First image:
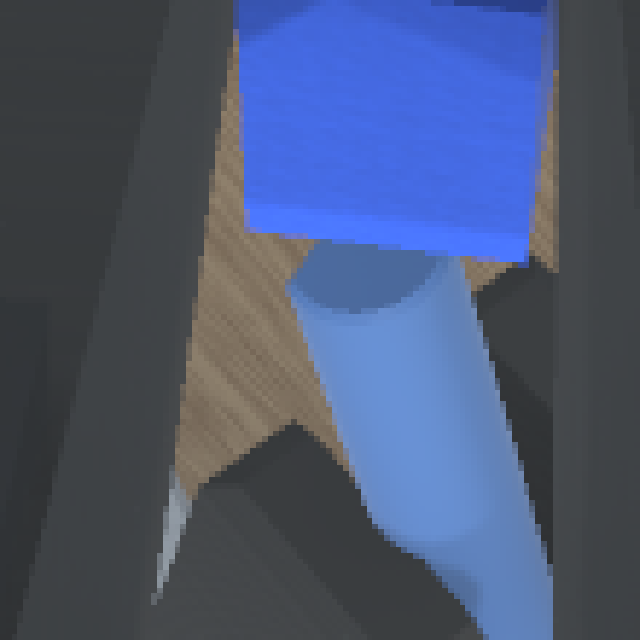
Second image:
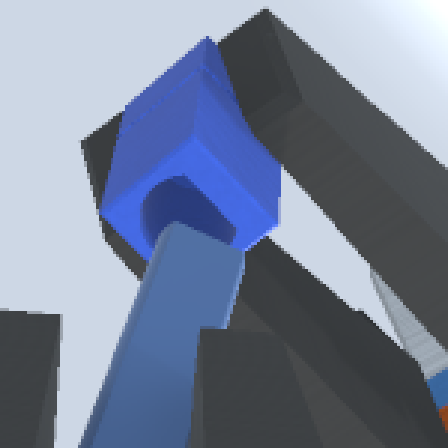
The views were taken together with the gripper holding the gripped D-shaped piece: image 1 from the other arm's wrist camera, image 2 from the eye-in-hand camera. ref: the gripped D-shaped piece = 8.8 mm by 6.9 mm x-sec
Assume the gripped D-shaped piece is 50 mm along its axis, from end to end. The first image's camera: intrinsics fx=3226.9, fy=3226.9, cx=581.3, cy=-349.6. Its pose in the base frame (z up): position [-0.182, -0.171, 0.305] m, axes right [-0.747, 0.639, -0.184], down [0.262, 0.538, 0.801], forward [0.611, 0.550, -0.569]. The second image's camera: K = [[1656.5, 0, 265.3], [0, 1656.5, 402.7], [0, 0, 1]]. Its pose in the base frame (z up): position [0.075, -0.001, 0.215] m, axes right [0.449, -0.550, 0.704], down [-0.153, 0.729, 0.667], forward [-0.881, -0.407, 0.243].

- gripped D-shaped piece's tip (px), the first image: [365, 243]
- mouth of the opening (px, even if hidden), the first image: [407, 133]
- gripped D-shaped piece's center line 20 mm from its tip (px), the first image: [429, 443]
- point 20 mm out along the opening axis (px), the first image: [403, 347]
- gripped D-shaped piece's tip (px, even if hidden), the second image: [201, 253]
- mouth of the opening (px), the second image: [188, 220]
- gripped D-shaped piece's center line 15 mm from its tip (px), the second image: [170, 342]
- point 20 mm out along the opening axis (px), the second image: [175, 312]
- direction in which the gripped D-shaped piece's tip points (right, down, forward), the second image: [0.15, -0.61, 0.78]
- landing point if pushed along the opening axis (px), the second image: [206, 212]
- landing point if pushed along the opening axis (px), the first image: [364, 138]
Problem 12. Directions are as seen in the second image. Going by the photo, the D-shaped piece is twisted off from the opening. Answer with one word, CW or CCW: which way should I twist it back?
CW
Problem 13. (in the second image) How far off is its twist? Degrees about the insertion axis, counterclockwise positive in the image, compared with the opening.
+24
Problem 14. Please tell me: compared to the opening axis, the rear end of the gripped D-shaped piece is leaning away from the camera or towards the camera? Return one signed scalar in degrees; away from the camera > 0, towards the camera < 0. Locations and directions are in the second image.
8
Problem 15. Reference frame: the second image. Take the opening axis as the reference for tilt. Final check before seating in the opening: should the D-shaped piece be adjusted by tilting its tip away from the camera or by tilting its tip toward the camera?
It should be adjusted by tilting its tip 8° away from the camera.
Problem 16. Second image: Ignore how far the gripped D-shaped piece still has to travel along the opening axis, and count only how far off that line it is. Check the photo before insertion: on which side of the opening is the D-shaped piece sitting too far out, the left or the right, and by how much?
The right, 1.7 mm
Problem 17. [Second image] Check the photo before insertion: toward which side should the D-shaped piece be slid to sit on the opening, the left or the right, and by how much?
The left, 1.7 mm
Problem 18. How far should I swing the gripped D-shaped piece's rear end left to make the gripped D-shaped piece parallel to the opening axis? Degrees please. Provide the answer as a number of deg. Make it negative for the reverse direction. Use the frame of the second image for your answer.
-7
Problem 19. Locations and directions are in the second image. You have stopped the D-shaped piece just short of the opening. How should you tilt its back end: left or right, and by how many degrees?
Right, 7°
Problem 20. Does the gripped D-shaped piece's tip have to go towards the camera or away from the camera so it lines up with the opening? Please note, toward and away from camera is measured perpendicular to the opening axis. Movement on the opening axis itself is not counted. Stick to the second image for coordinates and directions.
away
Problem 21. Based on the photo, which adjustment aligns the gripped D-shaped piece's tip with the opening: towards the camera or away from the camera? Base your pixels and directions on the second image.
away
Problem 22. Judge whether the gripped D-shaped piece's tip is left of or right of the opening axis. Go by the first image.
left
